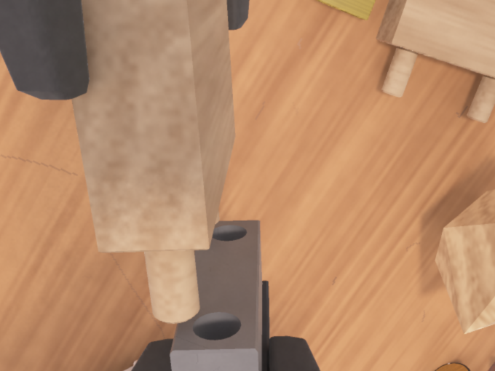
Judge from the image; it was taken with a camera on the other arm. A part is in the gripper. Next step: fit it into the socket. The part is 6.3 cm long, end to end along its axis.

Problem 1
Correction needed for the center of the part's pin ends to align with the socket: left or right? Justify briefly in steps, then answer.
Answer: Leading end at (191, 261), socket at (223, 272)
Gap along the axis ≈ 2.8 mm
Pushed straight in, it lands at (192, 274)
Its miss has a component of 31.1 px left
Scale that way ≈ 5.39 px/mm
Offset = 31.1 / 5.39 = 5.8 mm
Answer: right
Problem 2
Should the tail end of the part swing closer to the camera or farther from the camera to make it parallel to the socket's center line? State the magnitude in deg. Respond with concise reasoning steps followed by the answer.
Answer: Leading end at (191, 261)
30 mm back along its center line: (174, 99)
If it were straight, that would be at (176, 99)
The difference has a component of 0.4 px farther from the camera
At about 1.39 px/mm, that's 0.4 / 1.39 = 0.3 mm
Its tail end leans asin(0.3 / 30) = 1° that way, so its leading end points closer to the camera
Answer: closer, 1°
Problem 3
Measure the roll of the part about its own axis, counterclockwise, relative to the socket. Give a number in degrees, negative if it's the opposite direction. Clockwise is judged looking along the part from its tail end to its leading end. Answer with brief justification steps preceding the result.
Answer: Across its leading end, its midline runs from (172, 261) to (210, 260)
Matched to the socket, that would run from (172, 262) to (210, 260)
So it's rolled about 1° clockwise
Answer: -1
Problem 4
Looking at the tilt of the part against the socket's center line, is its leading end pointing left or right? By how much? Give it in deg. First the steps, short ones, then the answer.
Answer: Leading end at (191, 261)
30 mm back along its center line: (174, 99)
If it were straight, that would be at (176, 99)
The difference has a component of 2.4 px left
At about 6.17 px/mm, that's 2.4 / 6.17 = 0.4 mm
Its tail end leans asin(0.4 / 30) = 1° that way, so its leading end points right
Answer: right, 1°
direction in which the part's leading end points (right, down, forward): [0.04, 0.91, 0.41]
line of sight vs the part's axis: 63°
